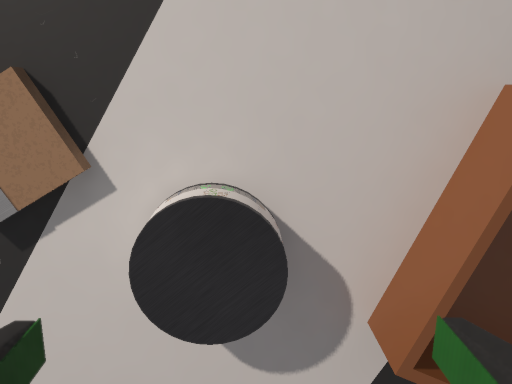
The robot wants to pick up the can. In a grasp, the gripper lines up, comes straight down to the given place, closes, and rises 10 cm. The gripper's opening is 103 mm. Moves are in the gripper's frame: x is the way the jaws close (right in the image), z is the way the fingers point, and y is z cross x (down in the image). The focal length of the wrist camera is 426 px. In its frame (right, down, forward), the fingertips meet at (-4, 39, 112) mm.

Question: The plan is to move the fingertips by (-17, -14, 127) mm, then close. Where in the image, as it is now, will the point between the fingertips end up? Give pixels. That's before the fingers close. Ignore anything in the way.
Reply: (210, 183)

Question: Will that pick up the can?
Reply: No.
